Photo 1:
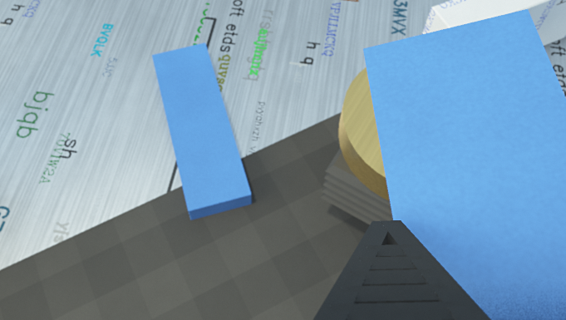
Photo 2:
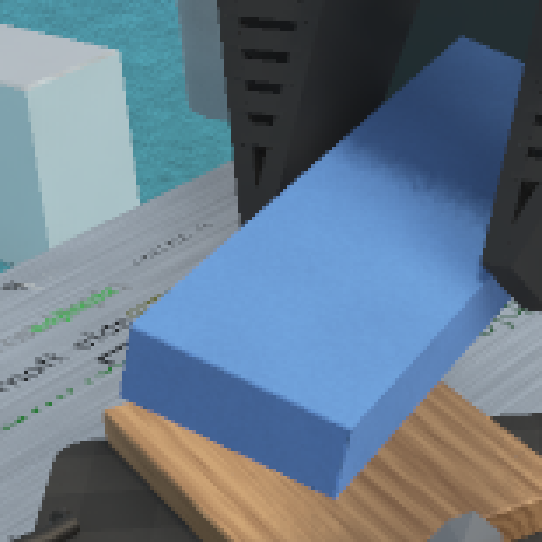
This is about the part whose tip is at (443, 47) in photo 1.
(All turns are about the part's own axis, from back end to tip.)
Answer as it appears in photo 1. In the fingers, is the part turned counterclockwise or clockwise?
Counterclockwise
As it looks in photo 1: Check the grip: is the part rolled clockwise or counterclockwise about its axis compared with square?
Counterclockwise
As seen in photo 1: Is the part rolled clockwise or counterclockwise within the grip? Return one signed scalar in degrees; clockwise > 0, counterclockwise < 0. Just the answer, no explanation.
-18
